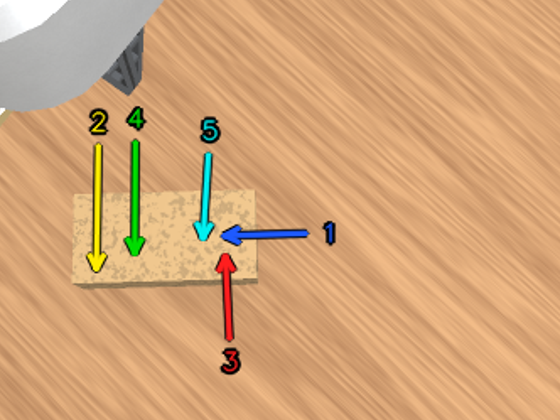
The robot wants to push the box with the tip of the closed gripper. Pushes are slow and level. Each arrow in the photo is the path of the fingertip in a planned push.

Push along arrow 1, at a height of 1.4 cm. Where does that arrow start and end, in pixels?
From [305, 233] to [224, 235]

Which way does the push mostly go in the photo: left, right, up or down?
left

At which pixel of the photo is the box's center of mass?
[167, 240]

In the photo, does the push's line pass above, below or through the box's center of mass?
Through it

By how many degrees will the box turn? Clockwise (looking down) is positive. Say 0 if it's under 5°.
0
